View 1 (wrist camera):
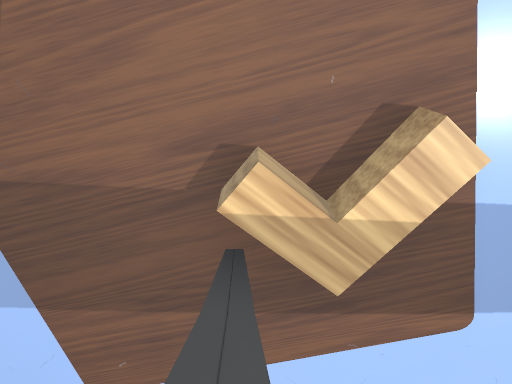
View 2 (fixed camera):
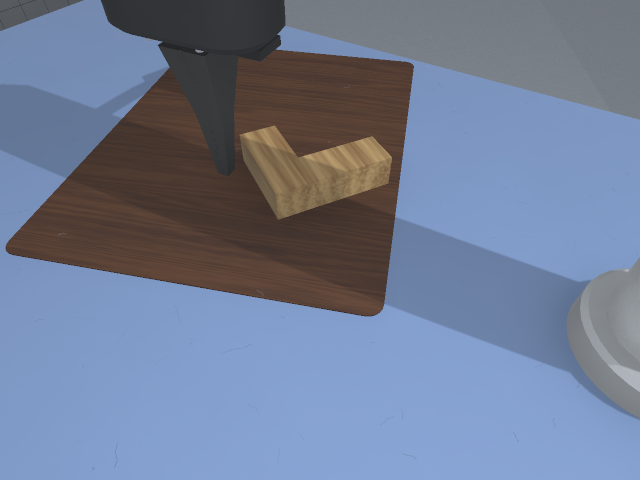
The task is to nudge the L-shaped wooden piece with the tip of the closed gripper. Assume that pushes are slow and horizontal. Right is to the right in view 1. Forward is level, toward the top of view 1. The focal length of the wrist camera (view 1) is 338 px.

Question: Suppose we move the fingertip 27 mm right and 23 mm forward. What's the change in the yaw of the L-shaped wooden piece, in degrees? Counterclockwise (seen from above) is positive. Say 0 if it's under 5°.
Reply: -9

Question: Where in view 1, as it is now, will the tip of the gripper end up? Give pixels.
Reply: (289, 214)

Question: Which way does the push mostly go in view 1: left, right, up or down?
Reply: right

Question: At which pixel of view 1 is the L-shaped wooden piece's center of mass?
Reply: (343, 204)

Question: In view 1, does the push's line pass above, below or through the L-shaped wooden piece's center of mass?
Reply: Above it

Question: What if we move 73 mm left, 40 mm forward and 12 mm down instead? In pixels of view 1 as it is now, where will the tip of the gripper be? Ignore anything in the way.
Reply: (88, 175)
